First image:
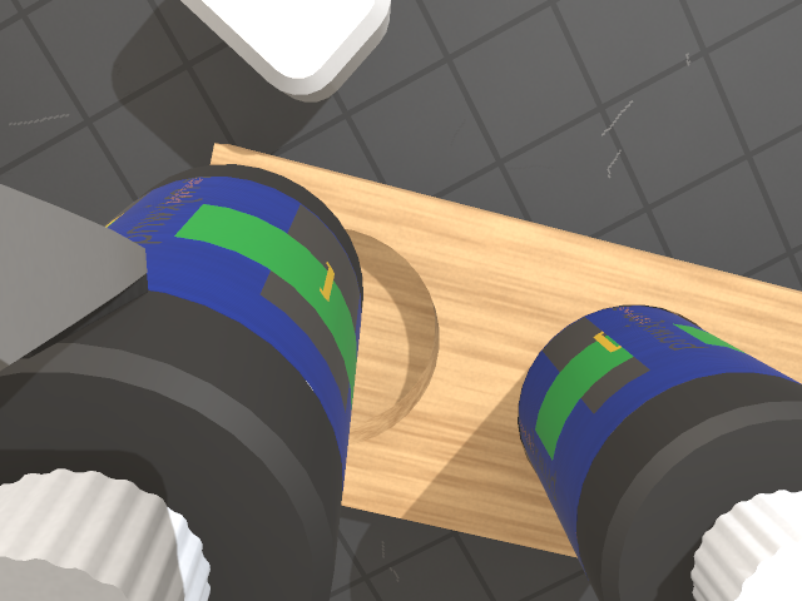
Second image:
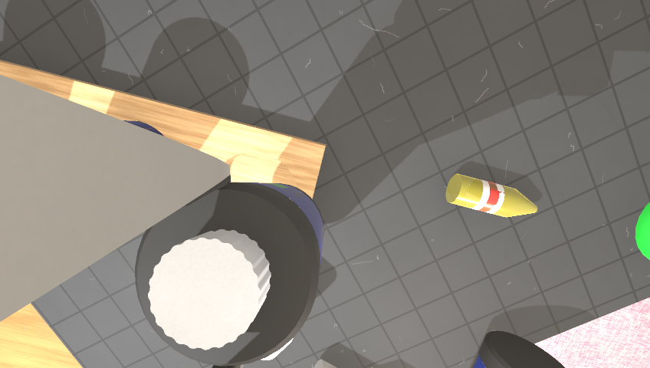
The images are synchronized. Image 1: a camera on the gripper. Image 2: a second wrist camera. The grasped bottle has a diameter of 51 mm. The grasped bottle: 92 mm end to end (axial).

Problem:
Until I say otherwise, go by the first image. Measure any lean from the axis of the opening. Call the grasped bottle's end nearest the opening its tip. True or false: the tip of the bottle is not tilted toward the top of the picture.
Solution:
False
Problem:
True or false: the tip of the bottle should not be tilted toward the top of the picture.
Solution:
True
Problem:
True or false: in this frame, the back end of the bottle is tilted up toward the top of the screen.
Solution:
False
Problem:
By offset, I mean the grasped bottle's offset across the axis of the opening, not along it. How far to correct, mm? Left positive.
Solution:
-16.3 mm
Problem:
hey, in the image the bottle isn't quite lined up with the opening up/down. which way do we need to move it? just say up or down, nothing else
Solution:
down
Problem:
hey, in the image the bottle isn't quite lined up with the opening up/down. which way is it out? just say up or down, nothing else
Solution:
up
